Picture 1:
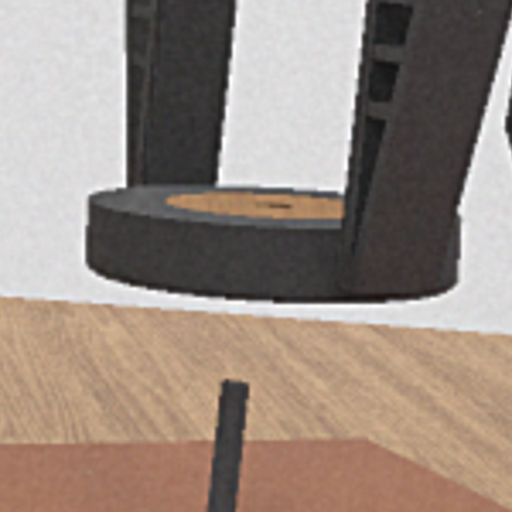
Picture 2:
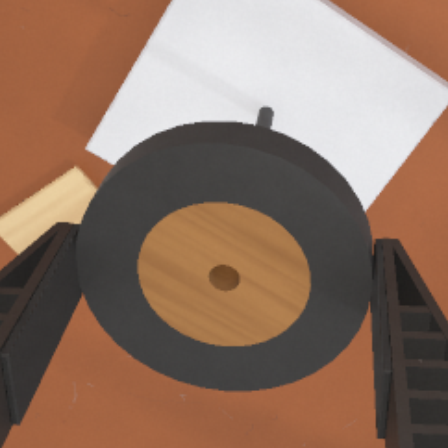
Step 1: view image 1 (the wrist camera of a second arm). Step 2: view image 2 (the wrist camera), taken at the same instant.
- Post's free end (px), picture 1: (235, 383)
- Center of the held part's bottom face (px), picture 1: (270, 275)
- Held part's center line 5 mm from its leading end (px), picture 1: (272, 236)
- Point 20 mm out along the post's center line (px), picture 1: (252, 230)
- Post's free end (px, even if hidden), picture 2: (241, 228)
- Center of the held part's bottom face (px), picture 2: (232, 248)
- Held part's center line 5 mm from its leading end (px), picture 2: (228, 264)
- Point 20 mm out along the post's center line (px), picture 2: (229, 284)
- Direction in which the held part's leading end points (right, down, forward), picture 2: [0.03, -0.53, 0.85]
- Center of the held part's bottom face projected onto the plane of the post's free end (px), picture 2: (241, 211)
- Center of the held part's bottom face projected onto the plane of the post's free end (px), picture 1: (258, 382)

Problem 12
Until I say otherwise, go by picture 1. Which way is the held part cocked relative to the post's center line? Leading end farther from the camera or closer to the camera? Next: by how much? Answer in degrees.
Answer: Closer, 1 degree

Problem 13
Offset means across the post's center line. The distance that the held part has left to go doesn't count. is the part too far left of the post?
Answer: no

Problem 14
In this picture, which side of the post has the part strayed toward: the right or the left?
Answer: It has strayed toward the right.

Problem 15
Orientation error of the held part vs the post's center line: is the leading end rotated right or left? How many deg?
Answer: Right, 4 degrees

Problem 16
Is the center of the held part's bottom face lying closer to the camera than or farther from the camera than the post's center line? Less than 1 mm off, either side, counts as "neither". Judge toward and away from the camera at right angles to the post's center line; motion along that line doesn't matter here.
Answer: Farther

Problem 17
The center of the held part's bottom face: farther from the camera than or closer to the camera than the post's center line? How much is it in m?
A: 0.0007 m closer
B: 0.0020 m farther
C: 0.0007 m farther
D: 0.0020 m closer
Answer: B
